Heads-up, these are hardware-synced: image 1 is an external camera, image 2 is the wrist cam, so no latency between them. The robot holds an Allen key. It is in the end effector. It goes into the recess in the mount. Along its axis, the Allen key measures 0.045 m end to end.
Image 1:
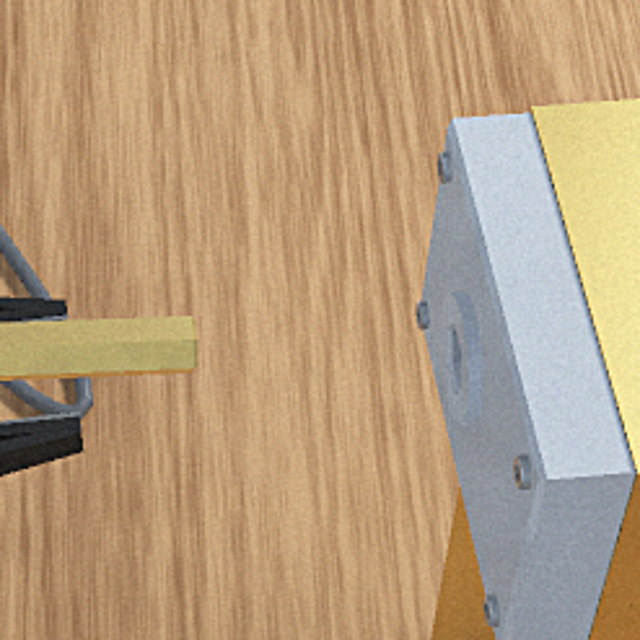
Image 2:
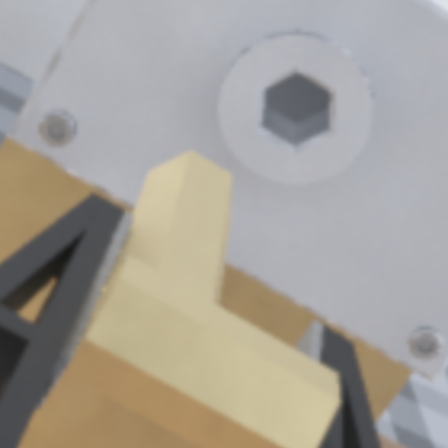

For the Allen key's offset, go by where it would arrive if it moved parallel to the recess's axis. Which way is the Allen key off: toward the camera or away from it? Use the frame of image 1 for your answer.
Away from the camera, 8.6 mm.
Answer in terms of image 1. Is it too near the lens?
No
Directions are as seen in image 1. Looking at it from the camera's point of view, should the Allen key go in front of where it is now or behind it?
front
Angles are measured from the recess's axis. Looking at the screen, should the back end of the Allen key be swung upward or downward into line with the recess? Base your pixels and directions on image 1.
downward
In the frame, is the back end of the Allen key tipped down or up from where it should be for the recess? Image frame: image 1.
up
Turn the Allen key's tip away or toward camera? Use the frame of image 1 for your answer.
toward
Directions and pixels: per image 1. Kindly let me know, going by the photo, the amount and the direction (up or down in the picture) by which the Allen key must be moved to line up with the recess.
Down, 5.8 mm
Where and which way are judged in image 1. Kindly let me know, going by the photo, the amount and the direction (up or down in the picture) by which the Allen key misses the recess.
Up, 5.8 mm
